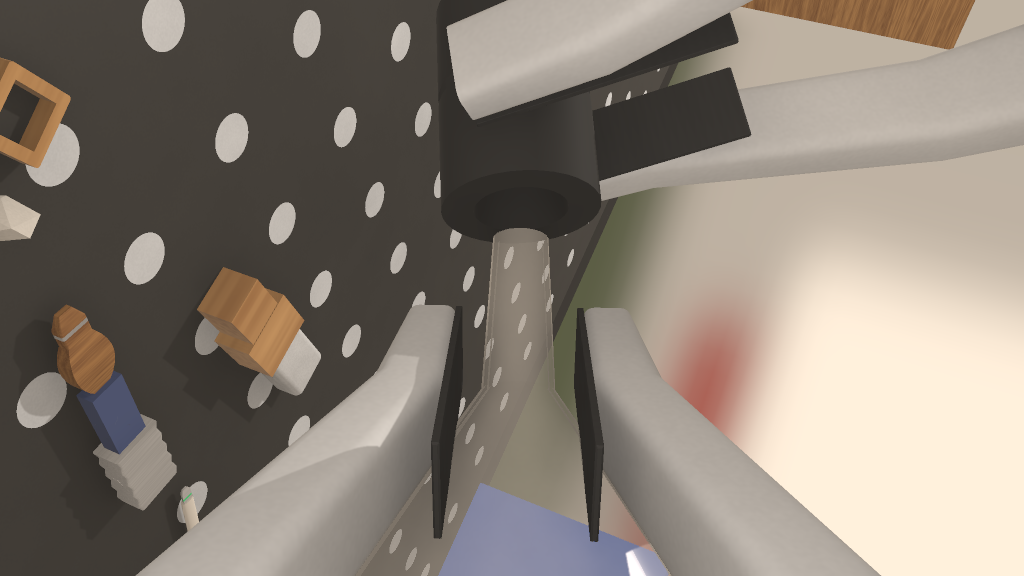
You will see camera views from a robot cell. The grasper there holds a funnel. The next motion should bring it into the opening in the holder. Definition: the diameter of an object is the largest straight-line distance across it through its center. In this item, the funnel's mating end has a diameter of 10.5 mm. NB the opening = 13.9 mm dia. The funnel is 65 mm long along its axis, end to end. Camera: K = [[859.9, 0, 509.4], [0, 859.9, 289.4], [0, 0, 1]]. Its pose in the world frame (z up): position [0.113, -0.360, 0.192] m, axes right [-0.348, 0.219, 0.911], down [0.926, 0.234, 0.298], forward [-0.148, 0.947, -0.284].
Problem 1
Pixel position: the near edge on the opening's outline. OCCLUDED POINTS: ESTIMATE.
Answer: [519, 187]
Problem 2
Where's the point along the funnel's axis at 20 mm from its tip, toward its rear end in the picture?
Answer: [518, 367]
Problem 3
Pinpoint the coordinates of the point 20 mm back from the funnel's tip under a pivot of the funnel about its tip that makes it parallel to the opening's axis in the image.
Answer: [528, 366]
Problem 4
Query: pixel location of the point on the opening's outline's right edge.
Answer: [568, 206]
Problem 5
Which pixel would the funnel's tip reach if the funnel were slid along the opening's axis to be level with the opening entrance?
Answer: [520, 229]
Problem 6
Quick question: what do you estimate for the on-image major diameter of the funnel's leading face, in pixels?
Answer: 55
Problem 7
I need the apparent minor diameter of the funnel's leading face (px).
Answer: 23
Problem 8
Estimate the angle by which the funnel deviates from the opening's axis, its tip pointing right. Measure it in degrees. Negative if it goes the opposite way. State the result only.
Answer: 4
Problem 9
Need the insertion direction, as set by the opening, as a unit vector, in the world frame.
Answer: [-0.90, 0.12, -0.43]
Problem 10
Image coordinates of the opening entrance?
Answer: [521, 209]
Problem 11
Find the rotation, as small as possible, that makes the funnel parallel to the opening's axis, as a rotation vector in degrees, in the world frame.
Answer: [-1, -4, 0]
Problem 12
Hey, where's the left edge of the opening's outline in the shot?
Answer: [473, 212]
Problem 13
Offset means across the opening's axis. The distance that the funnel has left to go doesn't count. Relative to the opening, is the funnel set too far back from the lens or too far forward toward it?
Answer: Too far back from the lens, 6.4 mm.
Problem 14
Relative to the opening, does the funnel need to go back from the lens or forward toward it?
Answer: Forward toward the lens, 6.4 mm.
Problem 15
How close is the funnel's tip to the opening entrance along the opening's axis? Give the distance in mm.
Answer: 1.8 mm
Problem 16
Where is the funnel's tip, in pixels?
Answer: [520, 239]
